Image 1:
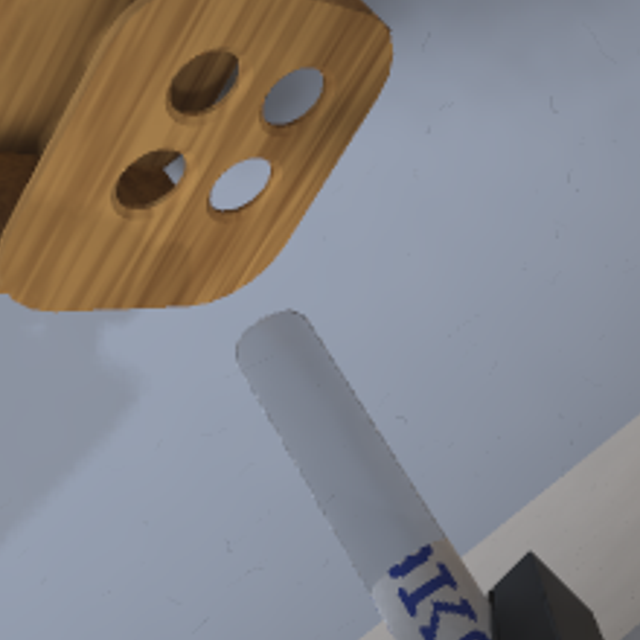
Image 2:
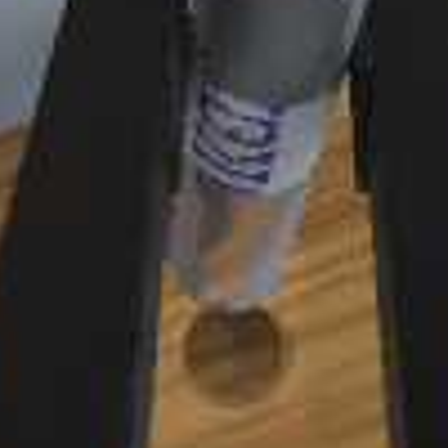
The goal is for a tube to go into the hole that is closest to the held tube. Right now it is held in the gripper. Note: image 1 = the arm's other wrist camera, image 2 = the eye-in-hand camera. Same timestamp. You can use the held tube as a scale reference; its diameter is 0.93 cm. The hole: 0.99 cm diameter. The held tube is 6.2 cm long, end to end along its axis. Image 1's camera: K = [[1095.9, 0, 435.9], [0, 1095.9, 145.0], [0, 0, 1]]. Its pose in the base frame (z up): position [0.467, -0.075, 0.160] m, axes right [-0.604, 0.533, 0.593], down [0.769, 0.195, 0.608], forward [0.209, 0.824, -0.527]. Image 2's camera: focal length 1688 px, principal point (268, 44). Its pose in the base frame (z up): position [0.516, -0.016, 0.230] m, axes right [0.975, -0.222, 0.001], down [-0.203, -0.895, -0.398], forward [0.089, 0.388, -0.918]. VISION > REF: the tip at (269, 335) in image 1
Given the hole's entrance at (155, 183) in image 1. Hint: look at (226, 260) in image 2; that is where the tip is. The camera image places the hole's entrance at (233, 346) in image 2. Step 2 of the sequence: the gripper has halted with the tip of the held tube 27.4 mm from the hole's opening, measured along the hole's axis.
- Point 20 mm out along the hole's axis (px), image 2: (228, 292)
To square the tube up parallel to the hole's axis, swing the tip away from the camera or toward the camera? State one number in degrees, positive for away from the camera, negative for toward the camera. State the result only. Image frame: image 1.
1.4
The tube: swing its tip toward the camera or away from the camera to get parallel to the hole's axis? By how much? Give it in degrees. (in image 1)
Away, 1.4°
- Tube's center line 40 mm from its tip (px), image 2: (263, 74)
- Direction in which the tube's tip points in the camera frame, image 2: [-0.08, 0.40, 0.91]
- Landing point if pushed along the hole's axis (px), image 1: (159, 185)
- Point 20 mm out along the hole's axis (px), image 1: (233, 290)
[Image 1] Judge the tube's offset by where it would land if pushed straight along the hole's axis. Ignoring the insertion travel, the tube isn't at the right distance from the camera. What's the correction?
Bring it closer to the camera.
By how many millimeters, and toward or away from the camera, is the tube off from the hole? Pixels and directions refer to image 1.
0.7 mm away from the camera.
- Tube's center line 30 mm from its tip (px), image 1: (405, 561)
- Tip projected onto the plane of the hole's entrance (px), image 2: (232, 339)
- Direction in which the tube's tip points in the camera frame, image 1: [-0.54, -0.66, 0.52]
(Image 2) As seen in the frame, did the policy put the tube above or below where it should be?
Above
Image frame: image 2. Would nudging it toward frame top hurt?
Yes
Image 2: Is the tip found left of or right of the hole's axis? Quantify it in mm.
Left, 0.1 mm
